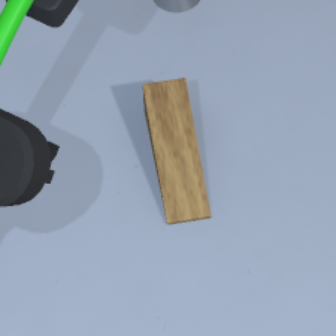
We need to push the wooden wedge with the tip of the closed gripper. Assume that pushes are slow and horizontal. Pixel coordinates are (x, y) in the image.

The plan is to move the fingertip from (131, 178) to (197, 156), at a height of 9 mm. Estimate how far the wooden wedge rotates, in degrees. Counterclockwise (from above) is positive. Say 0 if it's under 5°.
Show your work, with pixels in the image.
In the image, it goes mostly right.
The center of mass is at (173, 138).
The push's line passes below the center of mass.
Pushing right, below the center of mass, turns it counterclockwise.
Answer: 39
